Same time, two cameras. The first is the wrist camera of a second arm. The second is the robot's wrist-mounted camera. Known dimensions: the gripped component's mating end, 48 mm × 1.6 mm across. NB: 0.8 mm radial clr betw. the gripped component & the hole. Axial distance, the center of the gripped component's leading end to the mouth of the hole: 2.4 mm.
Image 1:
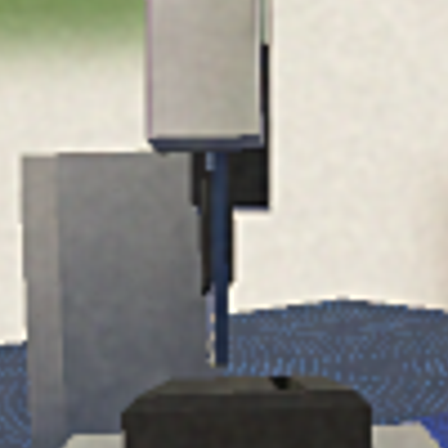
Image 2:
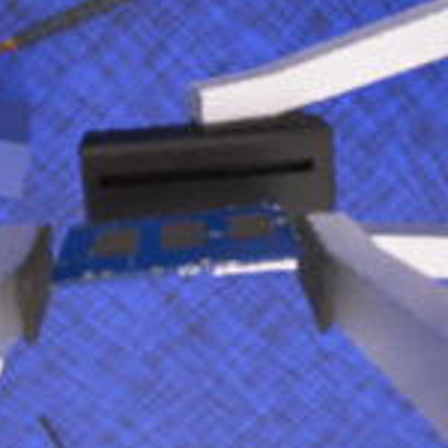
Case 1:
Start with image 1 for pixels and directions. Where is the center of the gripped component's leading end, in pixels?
(216, 363)

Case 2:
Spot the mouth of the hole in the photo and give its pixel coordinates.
(284, 381)

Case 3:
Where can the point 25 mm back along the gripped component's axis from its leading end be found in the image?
(214, 181)

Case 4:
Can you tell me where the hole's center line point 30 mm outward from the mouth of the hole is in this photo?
(276, 151)

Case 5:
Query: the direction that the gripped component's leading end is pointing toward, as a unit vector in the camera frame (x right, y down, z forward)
[0.01, 1.00, -0.04]

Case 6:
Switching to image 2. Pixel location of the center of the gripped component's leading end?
(173, 216)

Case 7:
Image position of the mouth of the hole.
(207, 173)

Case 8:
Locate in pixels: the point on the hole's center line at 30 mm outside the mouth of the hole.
(217, 216)

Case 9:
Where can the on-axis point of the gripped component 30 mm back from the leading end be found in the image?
(175, 265)

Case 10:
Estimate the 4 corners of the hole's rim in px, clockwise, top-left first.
(97, 174), (314, 158), (314, 171), (99, 188)

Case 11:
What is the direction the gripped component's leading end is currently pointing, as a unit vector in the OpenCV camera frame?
[-0.04, -0.22, 0.97]

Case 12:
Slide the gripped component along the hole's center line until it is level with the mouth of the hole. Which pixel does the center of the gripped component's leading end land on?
(173, 212)

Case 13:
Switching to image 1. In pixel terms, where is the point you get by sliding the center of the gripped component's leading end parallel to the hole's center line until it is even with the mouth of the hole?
(217, 381)

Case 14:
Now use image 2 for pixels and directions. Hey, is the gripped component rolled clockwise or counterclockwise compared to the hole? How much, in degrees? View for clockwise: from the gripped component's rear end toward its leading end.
Counterclockwise, 3°

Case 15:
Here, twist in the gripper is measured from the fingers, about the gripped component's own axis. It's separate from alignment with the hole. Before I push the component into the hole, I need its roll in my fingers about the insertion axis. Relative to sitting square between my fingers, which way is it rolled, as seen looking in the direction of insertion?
Counterclockwise

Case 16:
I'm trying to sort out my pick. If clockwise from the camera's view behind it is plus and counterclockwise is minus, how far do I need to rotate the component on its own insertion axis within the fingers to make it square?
5°

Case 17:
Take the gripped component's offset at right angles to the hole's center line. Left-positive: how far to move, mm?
-8.9 mm

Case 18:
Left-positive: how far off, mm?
8.9 mm

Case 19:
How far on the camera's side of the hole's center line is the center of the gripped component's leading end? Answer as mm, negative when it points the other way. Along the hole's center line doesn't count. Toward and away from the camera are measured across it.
-8.3

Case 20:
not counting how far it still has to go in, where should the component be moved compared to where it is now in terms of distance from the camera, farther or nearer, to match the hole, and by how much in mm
nearer, 8.3 mm
